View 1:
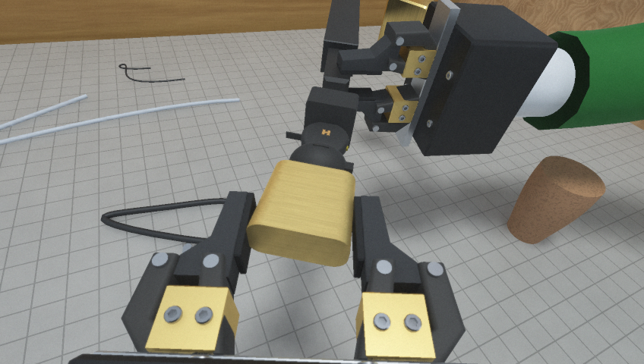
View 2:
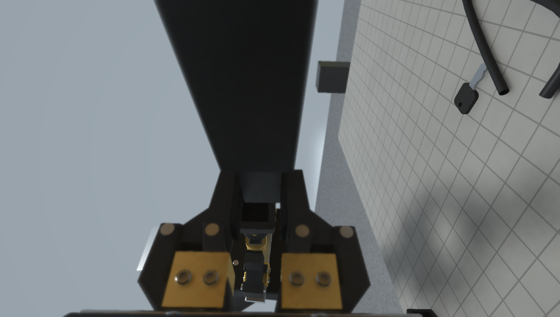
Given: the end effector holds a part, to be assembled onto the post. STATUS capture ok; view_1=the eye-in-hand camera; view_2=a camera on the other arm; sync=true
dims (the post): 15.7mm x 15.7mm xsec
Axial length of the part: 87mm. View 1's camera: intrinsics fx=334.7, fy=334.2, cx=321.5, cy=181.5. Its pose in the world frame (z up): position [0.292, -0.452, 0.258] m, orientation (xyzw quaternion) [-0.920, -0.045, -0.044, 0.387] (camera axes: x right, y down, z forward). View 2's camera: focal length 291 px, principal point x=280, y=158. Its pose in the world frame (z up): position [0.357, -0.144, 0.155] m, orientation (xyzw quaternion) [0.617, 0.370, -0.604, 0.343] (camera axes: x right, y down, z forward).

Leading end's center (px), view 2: x=254, y=207
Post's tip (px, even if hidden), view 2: x=263, y=188
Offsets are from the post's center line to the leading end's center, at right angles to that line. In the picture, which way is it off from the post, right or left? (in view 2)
left
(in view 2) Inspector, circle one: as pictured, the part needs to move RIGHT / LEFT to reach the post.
Right
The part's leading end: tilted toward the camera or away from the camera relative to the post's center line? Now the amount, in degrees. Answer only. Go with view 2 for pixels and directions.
Toward, 5 degrees
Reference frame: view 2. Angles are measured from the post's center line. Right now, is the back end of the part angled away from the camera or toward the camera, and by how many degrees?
Away from the camera, 5 degrees
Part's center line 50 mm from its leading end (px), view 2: x=256, y=223
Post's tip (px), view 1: x=334, y=91
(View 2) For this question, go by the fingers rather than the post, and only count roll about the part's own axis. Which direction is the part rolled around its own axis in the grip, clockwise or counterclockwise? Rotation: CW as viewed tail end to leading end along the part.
Clockwise
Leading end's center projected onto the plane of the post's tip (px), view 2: x=250, y=187
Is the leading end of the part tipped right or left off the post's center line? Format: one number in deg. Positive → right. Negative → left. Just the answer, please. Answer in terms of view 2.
+1
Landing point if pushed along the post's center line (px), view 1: x=335, y=82
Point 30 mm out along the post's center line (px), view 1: x=331, y=120
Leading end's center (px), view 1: x=332, y=110
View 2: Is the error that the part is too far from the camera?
Yes
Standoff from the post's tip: 29.8 mm
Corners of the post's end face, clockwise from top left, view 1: x=326, y=81, x=346, y=83, x=343, y=101, x=324, y=98
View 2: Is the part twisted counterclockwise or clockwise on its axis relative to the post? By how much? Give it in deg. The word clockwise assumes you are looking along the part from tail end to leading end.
0 degrees
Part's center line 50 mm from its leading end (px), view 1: x=316, y=173
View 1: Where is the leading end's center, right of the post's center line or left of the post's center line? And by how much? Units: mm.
0.0 mm
